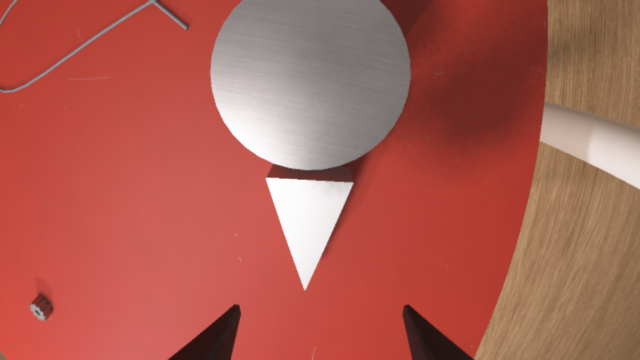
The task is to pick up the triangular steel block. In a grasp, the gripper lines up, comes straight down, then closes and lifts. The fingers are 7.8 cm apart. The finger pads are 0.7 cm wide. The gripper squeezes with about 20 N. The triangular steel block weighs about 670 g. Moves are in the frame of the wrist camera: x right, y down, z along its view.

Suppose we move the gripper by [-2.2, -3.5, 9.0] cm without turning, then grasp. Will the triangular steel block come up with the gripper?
Yes.

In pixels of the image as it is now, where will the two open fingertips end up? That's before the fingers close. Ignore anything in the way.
[239, 216] and [344, 217]

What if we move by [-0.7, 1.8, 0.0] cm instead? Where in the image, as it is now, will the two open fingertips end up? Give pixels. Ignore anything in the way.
[230, 340] and [387, 343]

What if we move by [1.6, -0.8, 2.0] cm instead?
[277, 281] and [423, 278]

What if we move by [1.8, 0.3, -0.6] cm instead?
[275, 321] and [440, 316]

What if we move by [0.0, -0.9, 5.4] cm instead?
[259, 263] and [382, 263]

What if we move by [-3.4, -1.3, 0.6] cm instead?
[178, 276] and [332, 283]

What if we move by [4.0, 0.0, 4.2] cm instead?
[322, 283] and [446, 278]

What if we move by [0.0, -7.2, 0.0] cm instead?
[235, 157] and [407, 158]

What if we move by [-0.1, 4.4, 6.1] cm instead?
[262, 332] and [375, 332]
